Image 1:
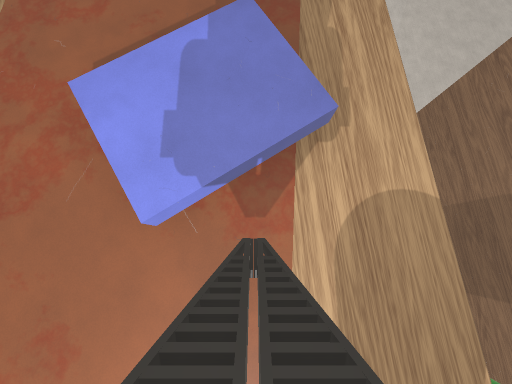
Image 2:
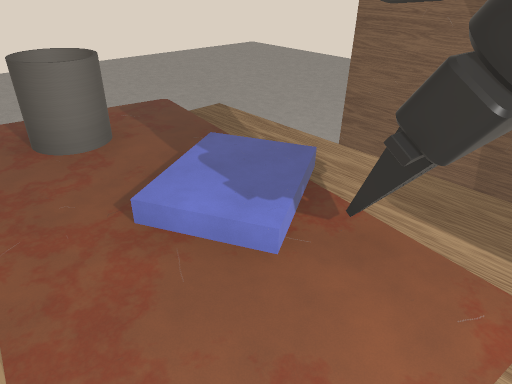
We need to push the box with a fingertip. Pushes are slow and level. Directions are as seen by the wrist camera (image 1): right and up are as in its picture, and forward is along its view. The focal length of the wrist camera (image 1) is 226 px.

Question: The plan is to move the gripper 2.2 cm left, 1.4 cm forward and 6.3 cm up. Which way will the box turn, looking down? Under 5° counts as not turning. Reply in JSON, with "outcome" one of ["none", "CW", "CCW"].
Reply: {"outcome": "none"}

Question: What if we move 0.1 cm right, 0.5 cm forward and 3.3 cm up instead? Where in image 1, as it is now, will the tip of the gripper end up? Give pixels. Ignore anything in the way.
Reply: [255, 185]

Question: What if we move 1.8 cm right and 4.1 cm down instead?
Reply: [285, 311]

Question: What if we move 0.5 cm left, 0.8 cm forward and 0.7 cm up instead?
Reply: [245, 227]
